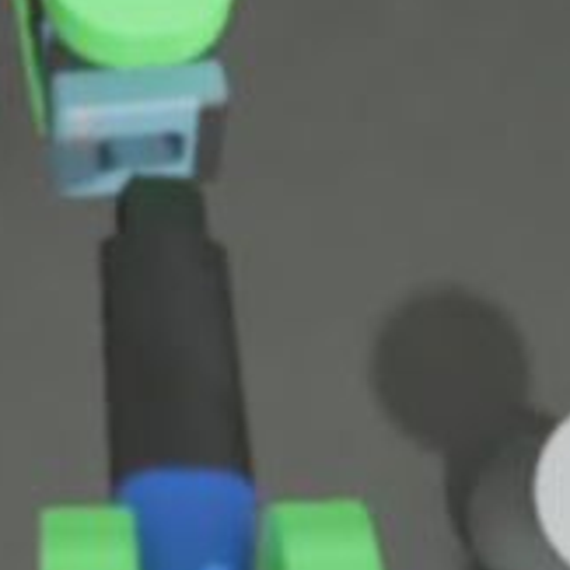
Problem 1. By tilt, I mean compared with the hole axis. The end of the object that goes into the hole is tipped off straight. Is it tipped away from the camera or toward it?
away
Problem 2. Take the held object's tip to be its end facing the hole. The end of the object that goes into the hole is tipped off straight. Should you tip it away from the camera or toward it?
toward
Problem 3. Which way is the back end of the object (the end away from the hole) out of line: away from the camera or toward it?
Toward it
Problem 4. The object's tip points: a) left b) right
b
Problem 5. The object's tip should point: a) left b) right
a
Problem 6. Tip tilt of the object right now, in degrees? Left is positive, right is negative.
-5°
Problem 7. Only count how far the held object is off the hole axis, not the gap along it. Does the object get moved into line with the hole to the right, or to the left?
left
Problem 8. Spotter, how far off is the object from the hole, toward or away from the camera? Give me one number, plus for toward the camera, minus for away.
+4 mm
